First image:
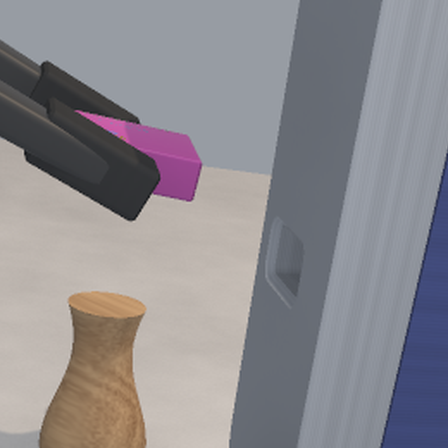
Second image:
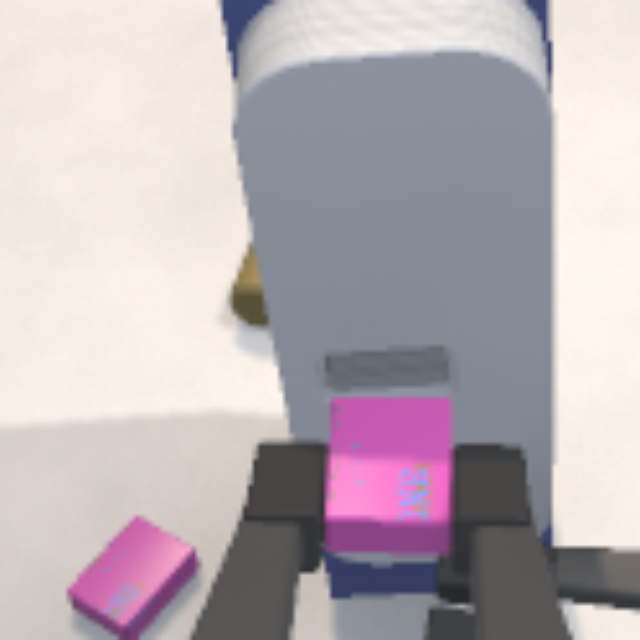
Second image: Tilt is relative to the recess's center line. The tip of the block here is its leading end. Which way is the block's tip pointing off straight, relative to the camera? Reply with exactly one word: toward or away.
away

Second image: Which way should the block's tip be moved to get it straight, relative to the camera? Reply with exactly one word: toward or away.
toward

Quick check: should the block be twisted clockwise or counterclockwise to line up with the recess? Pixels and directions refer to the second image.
counterclockwise

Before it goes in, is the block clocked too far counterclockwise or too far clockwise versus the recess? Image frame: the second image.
clockwise

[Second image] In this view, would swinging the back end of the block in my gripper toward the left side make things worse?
Yes

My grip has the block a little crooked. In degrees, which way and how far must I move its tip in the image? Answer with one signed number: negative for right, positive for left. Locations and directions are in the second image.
3°

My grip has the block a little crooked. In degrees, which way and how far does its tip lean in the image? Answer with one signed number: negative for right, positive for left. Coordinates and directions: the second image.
-3°

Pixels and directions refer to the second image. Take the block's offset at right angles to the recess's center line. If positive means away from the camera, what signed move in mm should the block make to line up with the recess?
+14.2 mm

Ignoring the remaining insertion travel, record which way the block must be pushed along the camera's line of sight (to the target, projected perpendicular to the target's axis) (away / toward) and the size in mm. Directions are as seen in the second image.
Away, 14.2 mm
